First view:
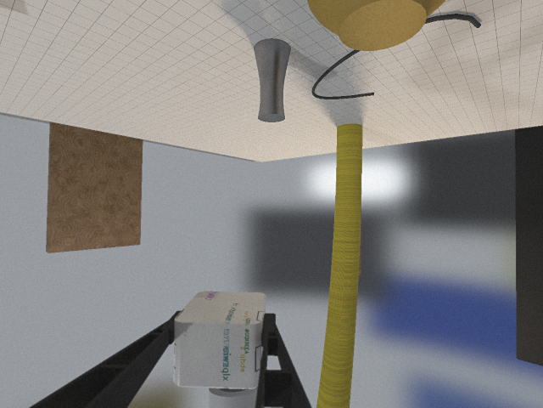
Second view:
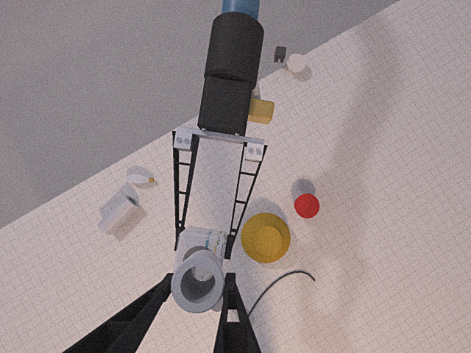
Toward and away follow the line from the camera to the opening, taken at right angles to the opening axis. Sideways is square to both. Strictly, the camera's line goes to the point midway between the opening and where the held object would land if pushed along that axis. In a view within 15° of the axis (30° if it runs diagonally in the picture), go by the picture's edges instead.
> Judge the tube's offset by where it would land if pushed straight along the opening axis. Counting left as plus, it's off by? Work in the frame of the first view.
-6 mm
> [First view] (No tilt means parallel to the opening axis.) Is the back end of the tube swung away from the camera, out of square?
No
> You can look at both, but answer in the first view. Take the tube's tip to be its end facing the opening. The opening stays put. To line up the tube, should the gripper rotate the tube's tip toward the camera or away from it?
Rotate the tip 13° toward the camera.
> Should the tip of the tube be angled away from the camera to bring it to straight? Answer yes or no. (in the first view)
no
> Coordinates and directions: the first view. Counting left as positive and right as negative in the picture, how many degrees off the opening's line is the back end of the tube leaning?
-2°
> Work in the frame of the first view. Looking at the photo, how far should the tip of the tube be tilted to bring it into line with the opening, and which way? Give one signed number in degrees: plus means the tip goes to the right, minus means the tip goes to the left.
2°
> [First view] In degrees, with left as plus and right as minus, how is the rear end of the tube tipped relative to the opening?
-2°
